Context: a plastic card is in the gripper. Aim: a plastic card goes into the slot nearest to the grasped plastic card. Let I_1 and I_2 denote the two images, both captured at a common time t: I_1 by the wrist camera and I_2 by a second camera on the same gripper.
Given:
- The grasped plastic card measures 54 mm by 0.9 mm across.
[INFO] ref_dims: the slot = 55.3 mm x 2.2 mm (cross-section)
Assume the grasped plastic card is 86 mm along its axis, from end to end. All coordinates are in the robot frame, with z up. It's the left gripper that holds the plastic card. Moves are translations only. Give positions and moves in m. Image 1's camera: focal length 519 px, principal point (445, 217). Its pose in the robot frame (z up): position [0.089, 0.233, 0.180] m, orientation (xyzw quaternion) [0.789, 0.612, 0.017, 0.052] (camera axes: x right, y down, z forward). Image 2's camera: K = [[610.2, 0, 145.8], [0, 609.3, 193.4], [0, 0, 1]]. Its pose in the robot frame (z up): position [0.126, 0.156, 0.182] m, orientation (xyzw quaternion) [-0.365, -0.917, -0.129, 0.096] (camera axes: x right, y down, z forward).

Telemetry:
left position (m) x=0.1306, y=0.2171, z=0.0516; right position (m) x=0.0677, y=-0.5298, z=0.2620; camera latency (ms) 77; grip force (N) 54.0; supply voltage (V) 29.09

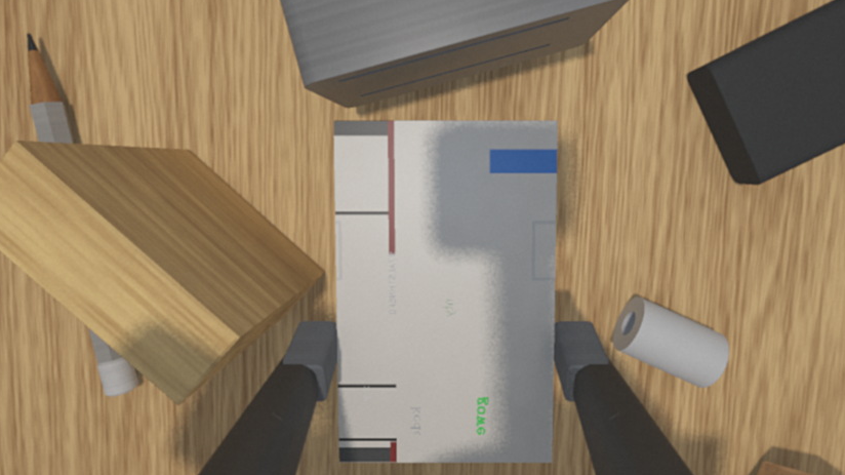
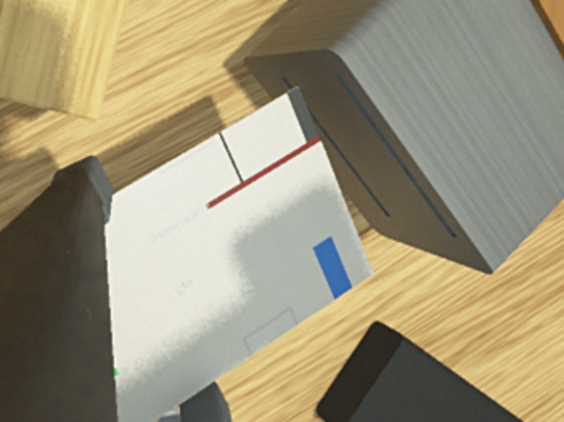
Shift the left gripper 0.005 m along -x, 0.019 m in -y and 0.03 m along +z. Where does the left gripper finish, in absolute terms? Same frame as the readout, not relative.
x=0.1256, y=0.1981, z=0.0816
